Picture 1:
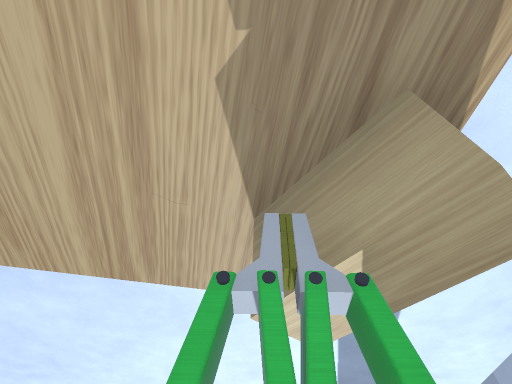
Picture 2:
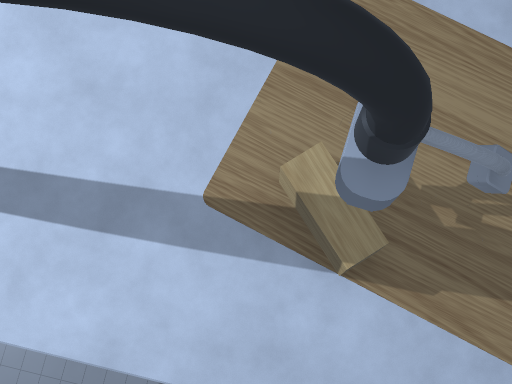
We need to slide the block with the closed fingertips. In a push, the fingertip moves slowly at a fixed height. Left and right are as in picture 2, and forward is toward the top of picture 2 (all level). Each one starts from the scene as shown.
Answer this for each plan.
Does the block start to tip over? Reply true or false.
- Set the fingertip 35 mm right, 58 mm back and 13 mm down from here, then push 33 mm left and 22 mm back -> false
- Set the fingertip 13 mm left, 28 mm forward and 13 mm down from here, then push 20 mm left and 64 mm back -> false
